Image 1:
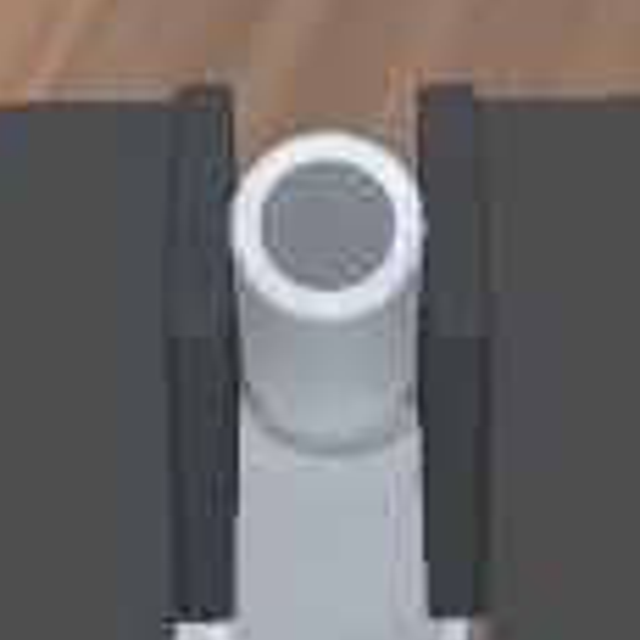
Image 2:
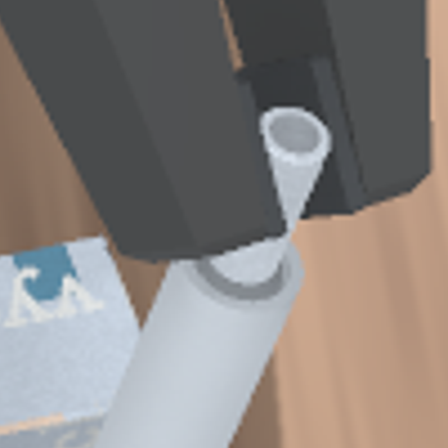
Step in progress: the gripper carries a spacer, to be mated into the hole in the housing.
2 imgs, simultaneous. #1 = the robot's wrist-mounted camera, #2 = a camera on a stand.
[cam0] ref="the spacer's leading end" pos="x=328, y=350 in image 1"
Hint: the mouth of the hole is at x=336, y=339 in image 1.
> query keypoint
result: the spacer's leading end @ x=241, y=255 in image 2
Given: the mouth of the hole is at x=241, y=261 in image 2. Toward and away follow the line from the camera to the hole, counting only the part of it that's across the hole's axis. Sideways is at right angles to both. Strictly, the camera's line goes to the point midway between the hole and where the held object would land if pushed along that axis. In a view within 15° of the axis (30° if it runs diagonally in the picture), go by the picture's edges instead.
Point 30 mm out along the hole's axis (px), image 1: x=335, y=97
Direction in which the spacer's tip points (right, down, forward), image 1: [-0.01, 0.31, 0.95]
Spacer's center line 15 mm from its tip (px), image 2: x=287, y=151
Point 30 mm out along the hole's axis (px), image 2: x=334, y=48
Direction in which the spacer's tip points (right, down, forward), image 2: [-0.19, 0.61, 0.77]
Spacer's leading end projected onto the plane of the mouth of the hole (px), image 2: x=241, y=256
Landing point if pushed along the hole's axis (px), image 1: x=328, y=351
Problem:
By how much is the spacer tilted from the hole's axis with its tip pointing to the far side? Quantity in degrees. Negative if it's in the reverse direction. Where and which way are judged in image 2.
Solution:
0
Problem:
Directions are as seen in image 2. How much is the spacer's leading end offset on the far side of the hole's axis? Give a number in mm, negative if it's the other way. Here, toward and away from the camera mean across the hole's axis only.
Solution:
1
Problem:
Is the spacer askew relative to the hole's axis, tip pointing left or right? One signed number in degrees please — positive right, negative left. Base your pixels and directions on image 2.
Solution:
0
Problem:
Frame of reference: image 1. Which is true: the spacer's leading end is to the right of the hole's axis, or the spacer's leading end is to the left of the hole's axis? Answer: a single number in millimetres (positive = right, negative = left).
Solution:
0
